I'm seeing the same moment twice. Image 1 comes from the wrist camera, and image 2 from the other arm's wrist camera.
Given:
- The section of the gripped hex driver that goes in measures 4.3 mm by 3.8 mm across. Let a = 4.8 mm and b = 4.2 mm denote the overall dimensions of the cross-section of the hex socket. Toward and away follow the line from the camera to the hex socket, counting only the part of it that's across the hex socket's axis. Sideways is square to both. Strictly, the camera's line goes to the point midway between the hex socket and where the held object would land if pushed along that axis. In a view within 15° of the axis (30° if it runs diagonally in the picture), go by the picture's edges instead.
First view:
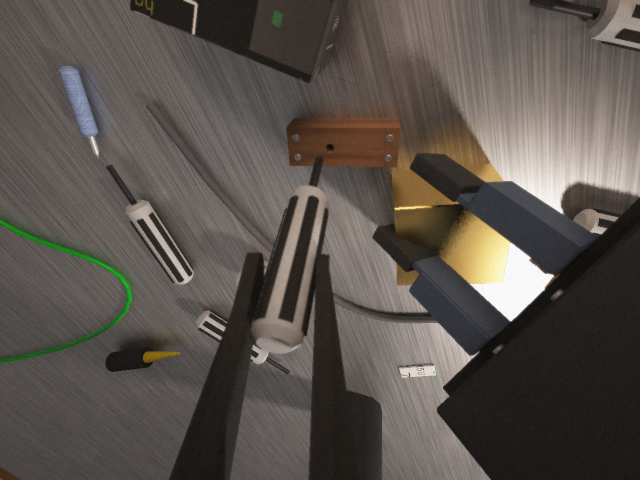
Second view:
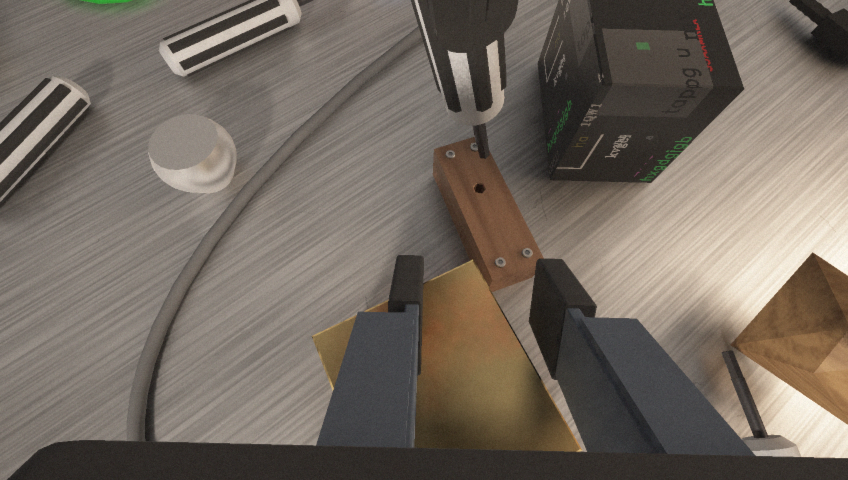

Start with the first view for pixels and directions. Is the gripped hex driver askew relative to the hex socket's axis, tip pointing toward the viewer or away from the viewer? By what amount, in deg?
toward, 13.1°
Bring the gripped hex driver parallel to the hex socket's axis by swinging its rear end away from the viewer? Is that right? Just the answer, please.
no
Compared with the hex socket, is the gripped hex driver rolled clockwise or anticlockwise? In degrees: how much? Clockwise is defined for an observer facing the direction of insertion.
clockwise, 4.9°
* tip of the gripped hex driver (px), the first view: x=319, y=159
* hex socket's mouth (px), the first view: x=329, y=148
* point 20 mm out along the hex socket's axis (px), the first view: x=325, y=160
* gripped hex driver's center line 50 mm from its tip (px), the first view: x=303, y=226
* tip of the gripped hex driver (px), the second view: x=484, y=154
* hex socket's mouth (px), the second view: x=479, y=188
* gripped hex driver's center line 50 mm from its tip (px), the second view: x=467, y=61
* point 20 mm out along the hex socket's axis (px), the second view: x=486, y=161
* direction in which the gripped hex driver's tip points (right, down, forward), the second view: [0.22, 0.31, 0.93]
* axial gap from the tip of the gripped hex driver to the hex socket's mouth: 19.8 mm
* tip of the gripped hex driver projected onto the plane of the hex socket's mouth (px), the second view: x=477, y=181
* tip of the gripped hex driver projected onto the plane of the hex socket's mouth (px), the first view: x=324, y=147
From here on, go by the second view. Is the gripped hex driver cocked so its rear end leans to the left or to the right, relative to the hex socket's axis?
left
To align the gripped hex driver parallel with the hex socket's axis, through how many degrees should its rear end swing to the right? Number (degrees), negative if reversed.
11.7
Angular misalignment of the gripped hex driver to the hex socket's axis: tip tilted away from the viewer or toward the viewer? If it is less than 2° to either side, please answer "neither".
away
